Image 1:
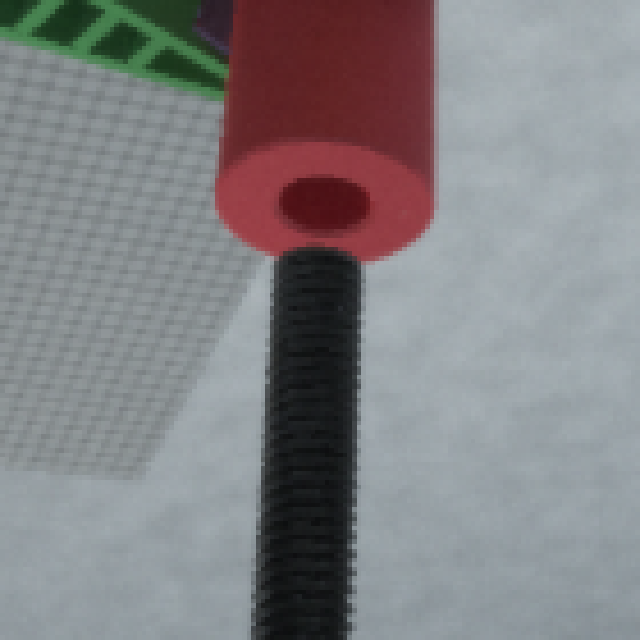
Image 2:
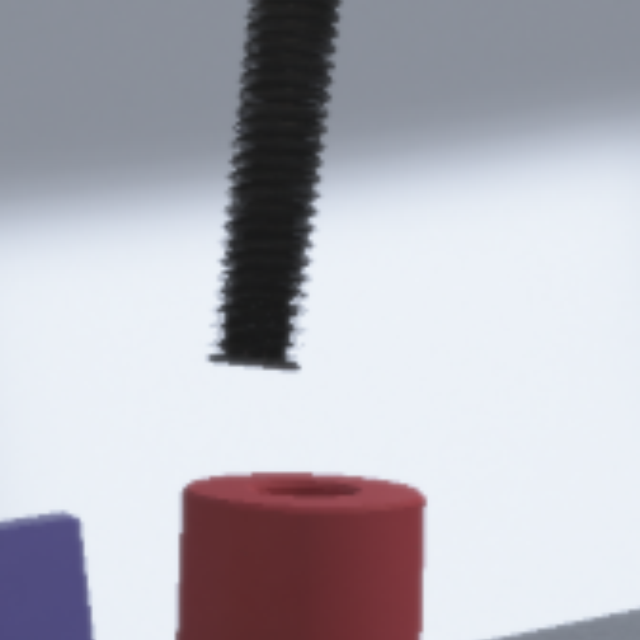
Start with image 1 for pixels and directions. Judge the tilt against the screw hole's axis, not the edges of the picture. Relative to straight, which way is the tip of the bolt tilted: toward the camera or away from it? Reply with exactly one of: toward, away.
toward
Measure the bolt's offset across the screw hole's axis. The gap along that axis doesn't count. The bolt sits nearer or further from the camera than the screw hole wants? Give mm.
Nearer, 5.8 mm.
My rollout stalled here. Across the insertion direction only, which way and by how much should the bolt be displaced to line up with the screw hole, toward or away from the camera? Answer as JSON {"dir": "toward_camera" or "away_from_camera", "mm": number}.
{"dir": "away_from_camera", "mm": 5.8}
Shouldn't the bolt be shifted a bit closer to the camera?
No
